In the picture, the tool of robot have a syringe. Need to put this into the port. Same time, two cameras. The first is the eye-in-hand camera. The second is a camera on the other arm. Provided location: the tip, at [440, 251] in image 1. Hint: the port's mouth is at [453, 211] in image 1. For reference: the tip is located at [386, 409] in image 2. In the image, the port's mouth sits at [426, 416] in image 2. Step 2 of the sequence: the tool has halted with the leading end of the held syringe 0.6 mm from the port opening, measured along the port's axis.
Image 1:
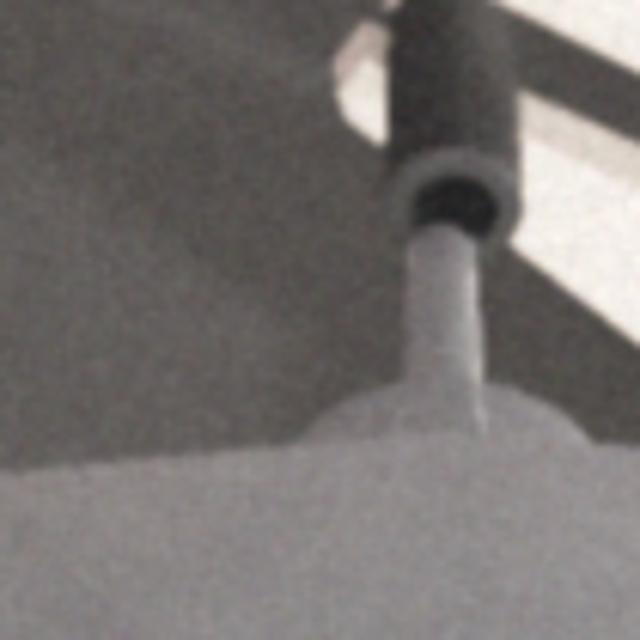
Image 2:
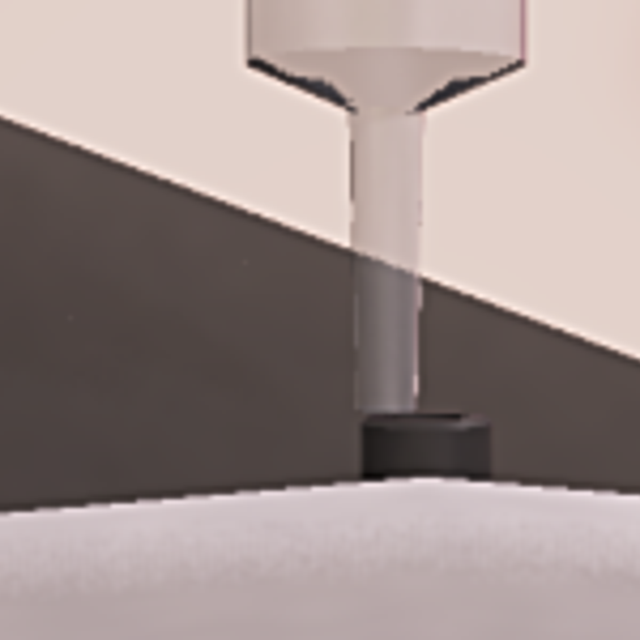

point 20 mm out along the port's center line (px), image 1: [456, 425]
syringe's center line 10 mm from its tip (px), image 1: [441, 353]
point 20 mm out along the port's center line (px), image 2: [426, 121]
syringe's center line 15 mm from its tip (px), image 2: [386, 187]
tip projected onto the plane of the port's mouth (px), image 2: [386, 417]
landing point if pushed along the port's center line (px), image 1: [440, 245]
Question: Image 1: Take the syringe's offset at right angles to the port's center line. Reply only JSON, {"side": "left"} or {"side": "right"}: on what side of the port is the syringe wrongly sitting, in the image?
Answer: {"side": "left"}
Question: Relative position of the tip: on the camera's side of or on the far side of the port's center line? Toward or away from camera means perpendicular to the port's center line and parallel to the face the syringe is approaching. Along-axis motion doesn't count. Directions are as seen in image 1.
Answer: far side
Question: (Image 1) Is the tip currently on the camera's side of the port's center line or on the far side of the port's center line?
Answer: far side
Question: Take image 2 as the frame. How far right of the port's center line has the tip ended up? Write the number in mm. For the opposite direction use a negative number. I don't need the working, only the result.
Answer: -2.7
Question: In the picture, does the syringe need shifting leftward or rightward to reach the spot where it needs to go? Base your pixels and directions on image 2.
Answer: It needs shifting rightward.
